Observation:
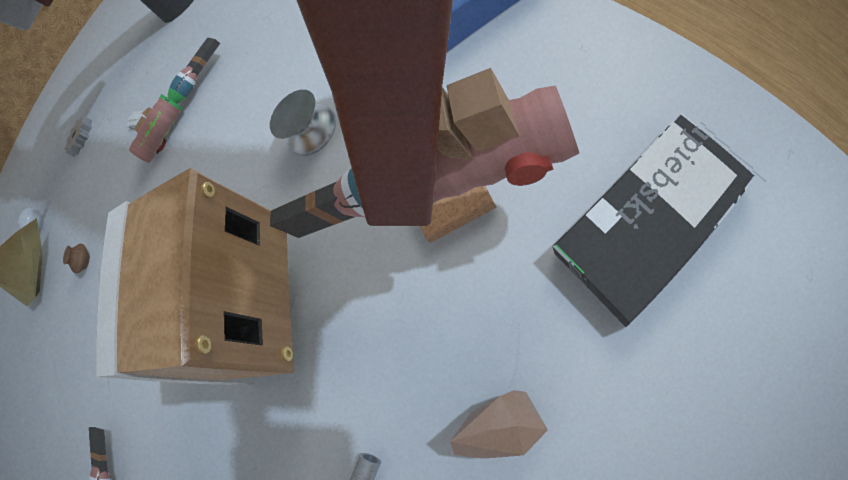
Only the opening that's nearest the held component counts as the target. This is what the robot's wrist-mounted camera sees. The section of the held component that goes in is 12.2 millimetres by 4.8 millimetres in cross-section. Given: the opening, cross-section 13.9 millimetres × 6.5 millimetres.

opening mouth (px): (243, 226)
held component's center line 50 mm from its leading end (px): (435, 165)
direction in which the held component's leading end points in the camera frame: [-0.88, 0.27, 0.39]
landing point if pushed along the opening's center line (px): (258, 234)
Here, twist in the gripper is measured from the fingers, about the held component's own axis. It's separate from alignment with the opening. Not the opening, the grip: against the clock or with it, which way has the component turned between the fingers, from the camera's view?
against
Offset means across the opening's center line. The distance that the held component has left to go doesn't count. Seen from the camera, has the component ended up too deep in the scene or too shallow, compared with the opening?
Too deep
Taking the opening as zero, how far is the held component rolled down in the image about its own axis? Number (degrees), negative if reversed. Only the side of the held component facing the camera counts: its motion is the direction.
-2
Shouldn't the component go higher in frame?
Yes
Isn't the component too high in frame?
No
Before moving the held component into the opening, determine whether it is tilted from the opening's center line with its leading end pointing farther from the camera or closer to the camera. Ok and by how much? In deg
farther, 5°
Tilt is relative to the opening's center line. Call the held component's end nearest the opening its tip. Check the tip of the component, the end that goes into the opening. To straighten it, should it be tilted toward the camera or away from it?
Toward the camera
